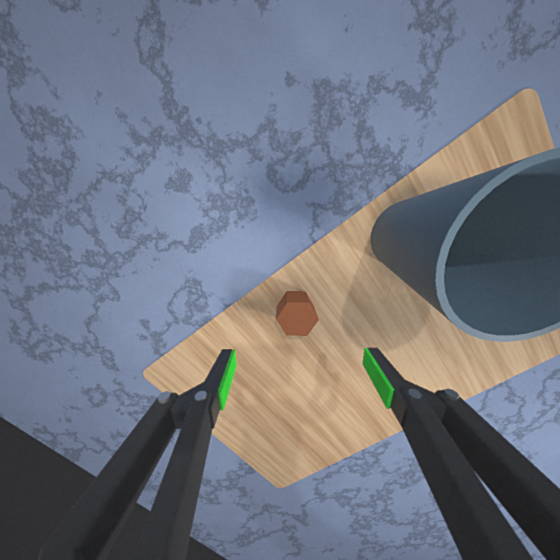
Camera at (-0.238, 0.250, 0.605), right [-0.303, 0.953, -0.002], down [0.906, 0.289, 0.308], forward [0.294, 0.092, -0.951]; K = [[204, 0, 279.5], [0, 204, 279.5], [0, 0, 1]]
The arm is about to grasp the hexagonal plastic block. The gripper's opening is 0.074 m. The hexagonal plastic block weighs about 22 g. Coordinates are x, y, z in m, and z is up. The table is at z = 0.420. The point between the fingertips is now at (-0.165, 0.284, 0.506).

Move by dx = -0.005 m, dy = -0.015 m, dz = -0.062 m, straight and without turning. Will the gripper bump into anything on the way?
No.

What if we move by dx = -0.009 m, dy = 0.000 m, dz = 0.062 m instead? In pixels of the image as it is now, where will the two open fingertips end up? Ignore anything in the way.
(198, 477) and (460, 475)

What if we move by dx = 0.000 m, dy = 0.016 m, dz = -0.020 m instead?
(264, 343) and (372, 342)
